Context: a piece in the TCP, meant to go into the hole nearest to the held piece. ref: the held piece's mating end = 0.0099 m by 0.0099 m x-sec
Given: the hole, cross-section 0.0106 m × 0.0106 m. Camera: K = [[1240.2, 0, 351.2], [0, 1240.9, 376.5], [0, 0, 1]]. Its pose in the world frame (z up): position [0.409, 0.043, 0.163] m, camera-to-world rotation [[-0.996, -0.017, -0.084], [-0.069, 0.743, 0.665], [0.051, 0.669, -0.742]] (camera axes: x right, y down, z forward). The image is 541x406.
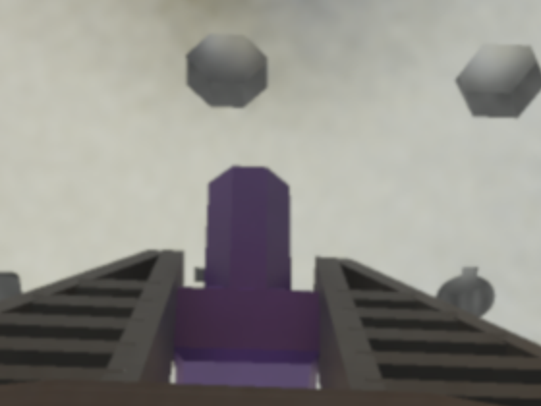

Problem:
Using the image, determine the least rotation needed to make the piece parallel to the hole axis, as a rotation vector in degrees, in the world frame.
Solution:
[9, 0, 0]
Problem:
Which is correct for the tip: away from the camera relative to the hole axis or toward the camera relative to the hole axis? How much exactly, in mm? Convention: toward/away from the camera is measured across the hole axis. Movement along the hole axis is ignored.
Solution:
5.7 mm away
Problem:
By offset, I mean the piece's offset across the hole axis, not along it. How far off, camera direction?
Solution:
5.7 mm too far from the camera.
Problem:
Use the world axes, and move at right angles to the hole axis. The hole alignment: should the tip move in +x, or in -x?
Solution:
+x
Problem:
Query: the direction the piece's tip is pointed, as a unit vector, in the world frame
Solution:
[0.00, -0.16, -0.99]
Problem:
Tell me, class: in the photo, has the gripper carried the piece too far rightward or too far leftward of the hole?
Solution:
It has carried it too far rightward.
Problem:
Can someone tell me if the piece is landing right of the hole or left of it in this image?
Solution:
It's landing right of it.
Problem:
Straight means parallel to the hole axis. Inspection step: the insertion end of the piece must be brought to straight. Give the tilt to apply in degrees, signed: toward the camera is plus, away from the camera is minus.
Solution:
-9°
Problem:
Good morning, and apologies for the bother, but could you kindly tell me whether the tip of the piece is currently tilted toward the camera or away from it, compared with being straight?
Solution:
Toward
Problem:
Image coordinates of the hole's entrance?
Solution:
(227, 71)
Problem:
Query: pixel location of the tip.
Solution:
(248, 193)
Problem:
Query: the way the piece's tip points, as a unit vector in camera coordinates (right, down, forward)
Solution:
[-0.04, -0.78, 0.63]
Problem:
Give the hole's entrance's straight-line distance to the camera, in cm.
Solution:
16.8 cm
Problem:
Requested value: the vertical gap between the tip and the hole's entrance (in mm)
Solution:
19.7
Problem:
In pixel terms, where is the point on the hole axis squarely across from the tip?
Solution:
(223, 151)
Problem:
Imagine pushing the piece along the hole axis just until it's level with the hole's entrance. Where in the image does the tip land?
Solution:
(250, 111)
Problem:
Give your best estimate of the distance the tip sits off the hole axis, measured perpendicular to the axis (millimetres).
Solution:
6.6
